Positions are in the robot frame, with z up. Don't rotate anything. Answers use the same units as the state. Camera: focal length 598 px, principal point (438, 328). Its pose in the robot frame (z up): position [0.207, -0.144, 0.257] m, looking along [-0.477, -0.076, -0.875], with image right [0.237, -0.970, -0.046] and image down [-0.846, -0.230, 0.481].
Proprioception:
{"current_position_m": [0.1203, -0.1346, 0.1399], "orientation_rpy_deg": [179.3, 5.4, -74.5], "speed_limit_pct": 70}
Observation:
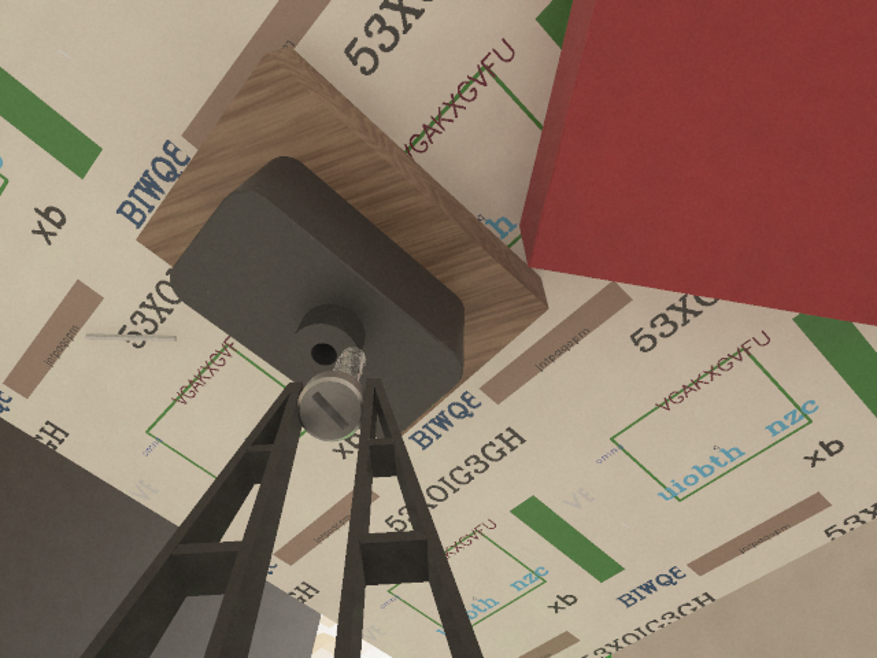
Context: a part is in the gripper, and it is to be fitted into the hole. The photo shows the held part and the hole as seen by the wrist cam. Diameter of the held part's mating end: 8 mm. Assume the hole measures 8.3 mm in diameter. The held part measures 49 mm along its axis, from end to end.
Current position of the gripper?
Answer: [0.1203, -0.1346, 0.1399]
